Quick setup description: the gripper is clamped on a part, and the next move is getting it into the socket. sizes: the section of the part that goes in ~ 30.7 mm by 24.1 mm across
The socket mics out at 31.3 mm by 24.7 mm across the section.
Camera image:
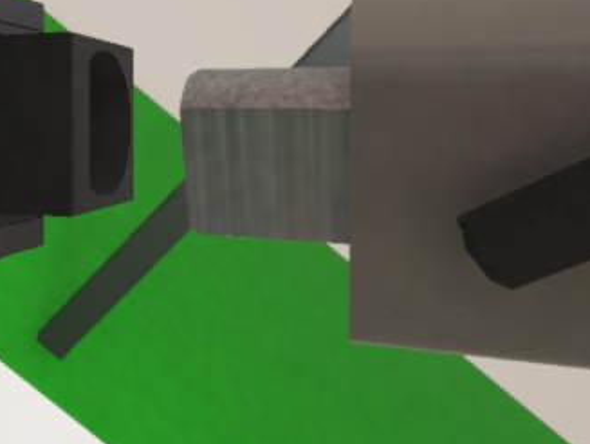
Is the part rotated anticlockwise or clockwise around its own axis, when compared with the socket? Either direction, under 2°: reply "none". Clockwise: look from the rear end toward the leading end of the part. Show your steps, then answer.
Across its leading end, its midline runs from [187, 78] to [198, 217]
Matched to the socket, that would run from [194, 73] to [192, 228]
So it's rolled about 24° anticlockwise
So: anticlockwise
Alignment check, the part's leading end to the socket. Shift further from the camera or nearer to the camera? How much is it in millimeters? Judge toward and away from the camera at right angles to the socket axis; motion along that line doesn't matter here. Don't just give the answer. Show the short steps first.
Leading end at [193, 150], socket at [106, 123]
Gap along the axis ≈ 21.3 mm
Pushed straight in, it lands at [88, 149]
Its miss has a component of 17.3 px nearer to the camera
Scale that way ≈ 1.84 px/mm
Offset = 17.3 / 1.84 = 9.4 mm
So: further, 9.4 mm
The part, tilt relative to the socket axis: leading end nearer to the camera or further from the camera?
nearer
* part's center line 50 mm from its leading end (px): [499, 159]
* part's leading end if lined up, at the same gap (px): [205, 123]
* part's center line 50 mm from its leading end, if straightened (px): [502, 155]
